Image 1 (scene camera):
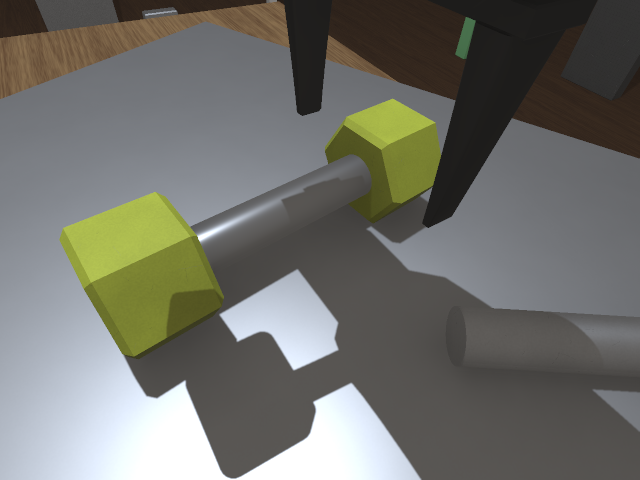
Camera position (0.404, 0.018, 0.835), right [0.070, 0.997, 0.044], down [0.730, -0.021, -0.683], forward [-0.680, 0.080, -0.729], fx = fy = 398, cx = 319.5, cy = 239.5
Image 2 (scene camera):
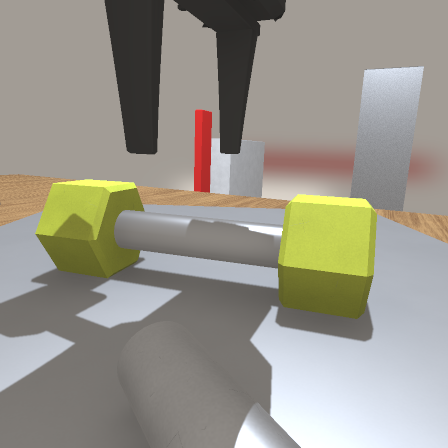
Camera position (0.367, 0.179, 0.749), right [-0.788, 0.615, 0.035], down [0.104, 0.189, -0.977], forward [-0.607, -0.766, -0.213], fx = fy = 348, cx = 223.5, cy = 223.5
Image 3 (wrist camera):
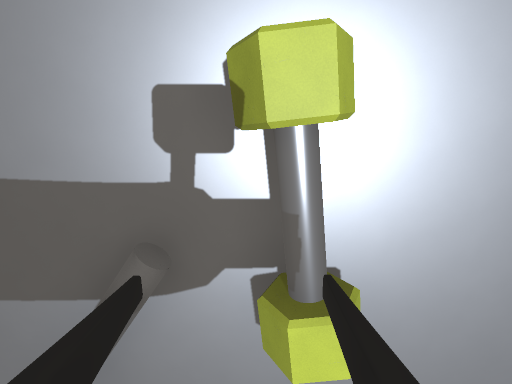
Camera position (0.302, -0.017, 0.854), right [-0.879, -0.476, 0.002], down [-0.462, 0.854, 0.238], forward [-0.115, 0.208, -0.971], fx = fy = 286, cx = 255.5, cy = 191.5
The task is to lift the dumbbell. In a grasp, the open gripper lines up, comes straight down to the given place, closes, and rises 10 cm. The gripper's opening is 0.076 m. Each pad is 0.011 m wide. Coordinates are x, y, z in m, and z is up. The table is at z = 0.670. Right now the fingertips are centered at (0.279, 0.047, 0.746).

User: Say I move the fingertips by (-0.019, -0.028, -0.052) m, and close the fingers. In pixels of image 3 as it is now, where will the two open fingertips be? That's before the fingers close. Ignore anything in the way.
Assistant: (224, 212) and (354, 211)

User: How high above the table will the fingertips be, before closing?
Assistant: 0.024 m

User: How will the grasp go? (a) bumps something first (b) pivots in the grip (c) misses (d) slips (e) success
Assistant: e

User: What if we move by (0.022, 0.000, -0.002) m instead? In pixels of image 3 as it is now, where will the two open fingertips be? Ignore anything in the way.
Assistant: (94, 260) and (275, 259)

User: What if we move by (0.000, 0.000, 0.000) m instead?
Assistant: (142, 286) and (323, 285)

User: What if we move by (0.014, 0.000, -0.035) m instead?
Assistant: (142, 237) and (284, 237)

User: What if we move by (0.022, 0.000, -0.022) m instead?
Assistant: (118, 241) and (273, 240)

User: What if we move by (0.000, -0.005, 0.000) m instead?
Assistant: (146, 276) and (329, 275)

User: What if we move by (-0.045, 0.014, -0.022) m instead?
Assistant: (227, 319) and (371, 319)

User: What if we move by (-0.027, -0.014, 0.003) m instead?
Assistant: (214, 291) and (399, 290)

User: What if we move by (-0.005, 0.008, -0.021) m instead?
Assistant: (160, 279) and (313, 278)
